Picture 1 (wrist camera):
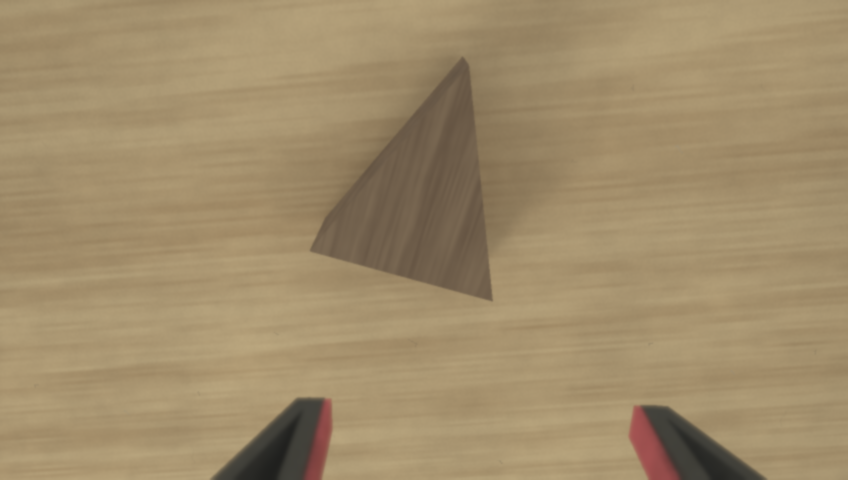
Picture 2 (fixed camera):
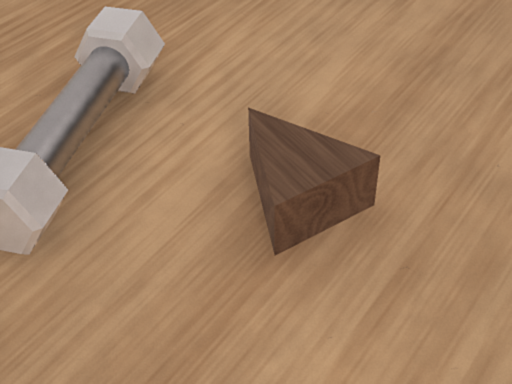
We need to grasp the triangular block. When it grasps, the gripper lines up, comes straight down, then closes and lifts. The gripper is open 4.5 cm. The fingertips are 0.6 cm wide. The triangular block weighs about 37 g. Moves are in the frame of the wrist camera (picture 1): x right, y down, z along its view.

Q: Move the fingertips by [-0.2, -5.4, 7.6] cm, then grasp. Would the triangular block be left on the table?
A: Yes
